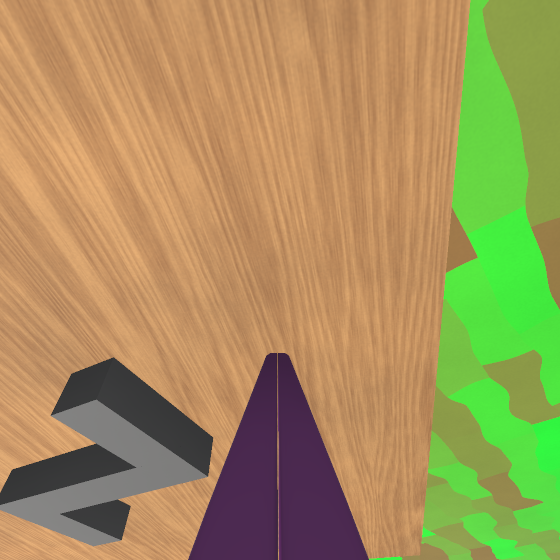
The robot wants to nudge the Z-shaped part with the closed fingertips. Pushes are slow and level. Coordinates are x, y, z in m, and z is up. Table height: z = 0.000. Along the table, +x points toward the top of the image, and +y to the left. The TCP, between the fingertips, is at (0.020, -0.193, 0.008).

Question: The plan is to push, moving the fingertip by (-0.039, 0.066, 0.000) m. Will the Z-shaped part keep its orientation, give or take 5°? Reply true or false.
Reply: false
